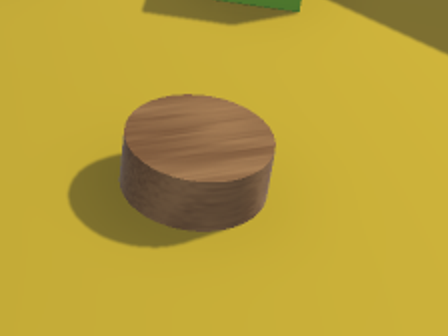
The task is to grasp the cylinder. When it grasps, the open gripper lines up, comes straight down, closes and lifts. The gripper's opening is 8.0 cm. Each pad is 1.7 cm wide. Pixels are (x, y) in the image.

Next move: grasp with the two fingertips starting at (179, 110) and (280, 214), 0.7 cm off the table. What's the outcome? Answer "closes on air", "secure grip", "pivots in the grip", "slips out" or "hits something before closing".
secure grip
